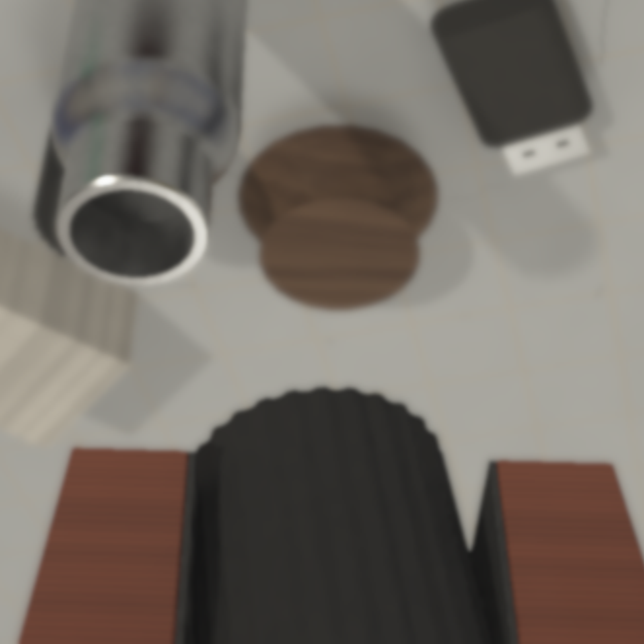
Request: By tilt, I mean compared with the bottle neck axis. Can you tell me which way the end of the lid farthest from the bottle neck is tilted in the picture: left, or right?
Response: Right
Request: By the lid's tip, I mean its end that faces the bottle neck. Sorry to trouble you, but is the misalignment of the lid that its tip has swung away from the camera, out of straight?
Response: Yes
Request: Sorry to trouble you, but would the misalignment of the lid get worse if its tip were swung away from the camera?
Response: Yes
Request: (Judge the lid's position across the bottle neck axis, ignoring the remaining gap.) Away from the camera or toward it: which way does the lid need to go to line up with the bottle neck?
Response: away
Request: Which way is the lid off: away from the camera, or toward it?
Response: toward
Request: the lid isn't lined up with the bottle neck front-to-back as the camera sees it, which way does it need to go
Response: back, away from the camera
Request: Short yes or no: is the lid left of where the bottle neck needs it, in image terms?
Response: No
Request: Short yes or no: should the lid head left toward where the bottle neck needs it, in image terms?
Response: Yes
